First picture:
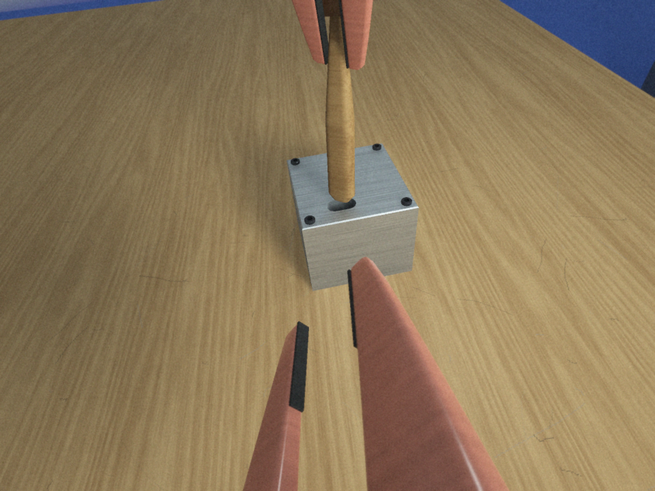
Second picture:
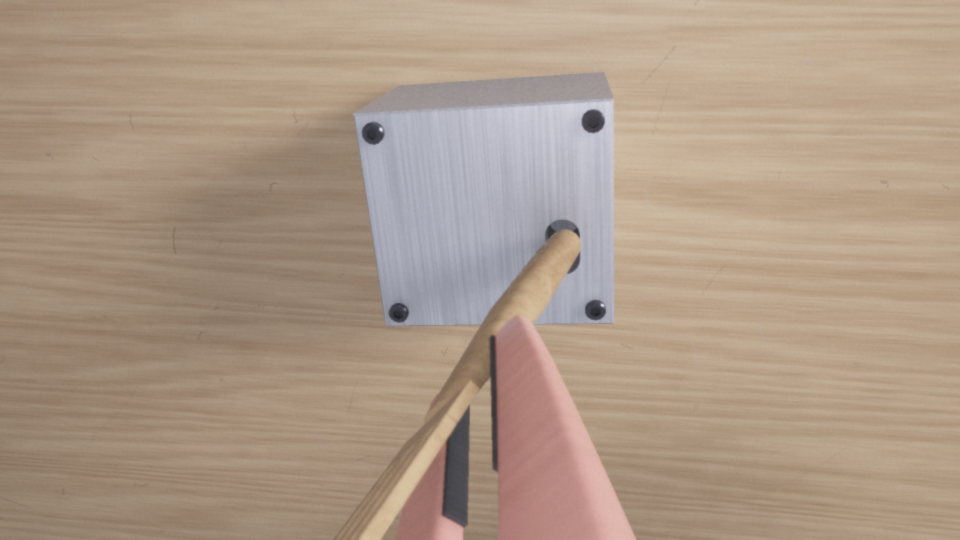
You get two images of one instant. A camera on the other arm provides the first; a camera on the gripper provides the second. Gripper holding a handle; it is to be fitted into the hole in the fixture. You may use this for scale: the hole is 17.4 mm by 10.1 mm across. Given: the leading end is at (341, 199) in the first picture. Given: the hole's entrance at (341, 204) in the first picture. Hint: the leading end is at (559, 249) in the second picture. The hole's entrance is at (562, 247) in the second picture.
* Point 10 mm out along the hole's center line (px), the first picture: (340, 190)
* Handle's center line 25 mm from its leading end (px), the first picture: (340, 158)
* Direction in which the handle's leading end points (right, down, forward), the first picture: [0.04, 0.83, 0.56]
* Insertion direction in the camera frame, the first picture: [0.08, 0.70, 0.71]
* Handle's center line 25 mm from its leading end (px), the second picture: (539, 278)
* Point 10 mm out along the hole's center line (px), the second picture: (562, 260)
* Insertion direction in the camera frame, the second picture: [0.12, -0.40, 0.91]
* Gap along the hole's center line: 3.0 mm
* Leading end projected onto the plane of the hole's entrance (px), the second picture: (559, 245)
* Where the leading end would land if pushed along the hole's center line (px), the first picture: (342, 203)
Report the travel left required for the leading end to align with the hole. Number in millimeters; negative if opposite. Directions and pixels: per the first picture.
+0.5
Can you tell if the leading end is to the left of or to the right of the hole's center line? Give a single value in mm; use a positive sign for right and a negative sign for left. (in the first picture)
+0.5
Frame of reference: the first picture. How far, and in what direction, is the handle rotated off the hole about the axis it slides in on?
43 degrees clockwise
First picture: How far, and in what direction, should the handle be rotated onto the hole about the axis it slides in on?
43 degrees counterclockwise
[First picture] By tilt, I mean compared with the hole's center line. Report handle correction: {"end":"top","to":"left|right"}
{"end":"top","to":"left"}
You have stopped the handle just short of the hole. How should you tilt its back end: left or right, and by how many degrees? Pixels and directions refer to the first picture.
Left, 2°
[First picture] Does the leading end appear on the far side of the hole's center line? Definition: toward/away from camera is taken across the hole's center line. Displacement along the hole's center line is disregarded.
Yes
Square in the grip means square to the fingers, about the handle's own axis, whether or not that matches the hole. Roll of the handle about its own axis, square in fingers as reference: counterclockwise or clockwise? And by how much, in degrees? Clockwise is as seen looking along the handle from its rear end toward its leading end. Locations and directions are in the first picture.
1° clockwise
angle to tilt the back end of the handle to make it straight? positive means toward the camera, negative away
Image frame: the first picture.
+12°
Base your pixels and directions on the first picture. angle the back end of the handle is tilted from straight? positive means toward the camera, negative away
-12°
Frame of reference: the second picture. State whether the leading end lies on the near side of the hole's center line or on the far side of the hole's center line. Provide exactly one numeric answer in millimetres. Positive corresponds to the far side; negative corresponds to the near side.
-0.5
